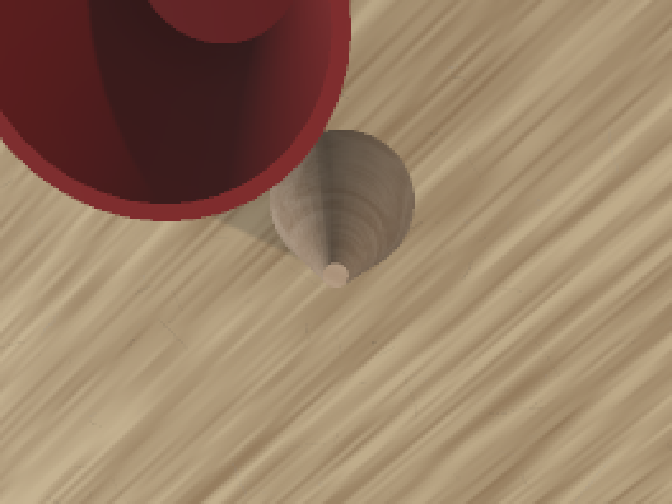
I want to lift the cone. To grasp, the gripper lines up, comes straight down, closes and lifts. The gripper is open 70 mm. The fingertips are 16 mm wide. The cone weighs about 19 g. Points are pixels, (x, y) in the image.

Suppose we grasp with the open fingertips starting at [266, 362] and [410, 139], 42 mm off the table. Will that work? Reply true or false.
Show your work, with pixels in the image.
Way in: clear.
The fingers overlap it by 19 mm from their tips.
Width at the pads: 16 mm
Once gripped, the pads press on it about 15° from head-on.
Weight: about 19 g
Center of mass: [340, 221], 0 mm horizontally from the middle of where it's gripped
The pads can hold that.
Answer: true
